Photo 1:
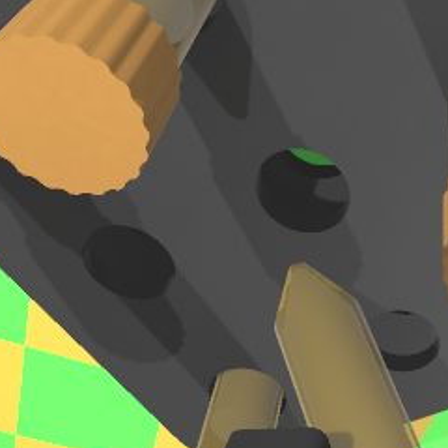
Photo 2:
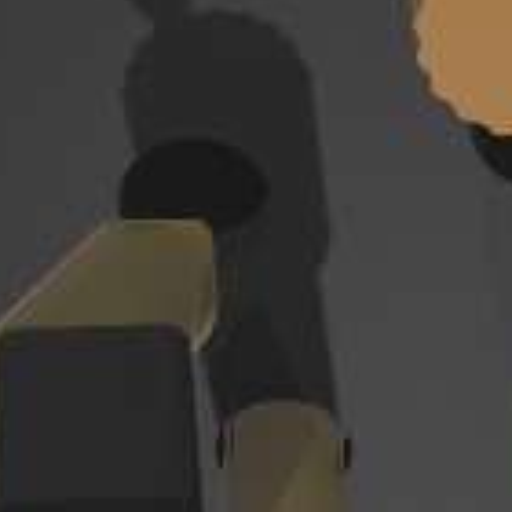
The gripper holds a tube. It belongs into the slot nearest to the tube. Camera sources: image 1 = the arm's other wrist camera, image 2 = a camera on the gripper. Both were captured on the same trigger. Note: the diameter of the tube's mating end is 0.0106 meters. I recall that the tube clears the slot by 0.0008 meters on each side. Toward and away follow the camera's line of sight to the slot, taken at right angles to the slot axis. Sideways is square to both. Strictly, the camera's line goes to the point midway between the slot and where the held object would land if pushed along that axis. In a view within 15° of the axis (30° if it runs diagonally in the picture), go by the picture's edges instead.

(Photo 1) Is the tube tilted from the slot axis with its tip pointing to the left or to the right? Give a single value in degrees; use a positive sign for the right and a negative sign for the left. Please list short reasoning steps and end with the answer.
Tip at (299, 270)
20 mm back along its center line: (343, 383)
If it were straight, that would be at (276, 373)
The difference has a component of 67.3 px to the right
At about 9.14 px/mm, that's 67.3 / 9.14 = 7.4 mm
Its tail end leans asin(7.4 / 20) = 22° that way, so its tip points to the left
Final answer: -22
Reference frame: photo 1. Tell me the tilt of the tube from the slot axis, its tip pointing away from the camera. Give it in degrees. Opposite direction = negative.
-1
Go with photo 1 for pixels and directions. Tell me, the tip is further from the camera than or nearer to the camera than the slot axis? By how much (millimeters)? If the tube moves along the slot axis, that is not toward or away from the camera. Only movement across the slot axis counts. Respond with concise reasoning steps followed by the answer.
Photo 1: tip at (299, 270), slot at (303, 192)
Photo 2: tip at (195, 235), slot at (194, 203)
Let g be the gap along the axis, d the offset away from photo 1's camera, and s the offset to the right in photo 1
s ≈ 1.6 mm
In photo 1 it looks 9.5 mm out along the axis: 0.51 g + 0.86 d - 0.01 s = 9.5
In photo 2 it looks 2.3 mm out along the axis: 0.57 g - 0.76 d - 0.31 s = 2.3
Solving: g = 11.0 mm, d = 4.6 mm
Final answer: Further, 4.6 mm
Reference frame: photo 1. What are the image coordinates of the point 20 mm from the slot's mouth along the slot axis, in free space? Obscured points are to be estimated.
(282, 280)
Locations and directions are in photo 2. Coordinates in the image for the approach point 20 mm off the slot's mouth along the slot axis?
(181, 365)
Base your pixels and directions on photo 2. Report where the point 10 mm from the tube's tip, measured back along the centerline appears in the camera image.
(141, 293)
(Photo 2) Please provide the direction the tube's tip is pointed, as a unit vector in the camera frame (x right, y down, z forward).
[0.44, -0.46, 0.77]
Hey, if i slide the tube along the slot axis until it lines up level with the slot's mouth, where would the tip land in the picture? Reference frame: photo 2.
(201, 153)
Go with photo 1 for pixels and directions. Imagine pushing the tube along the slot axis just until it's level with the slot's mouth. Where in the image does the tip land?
(308, 224)
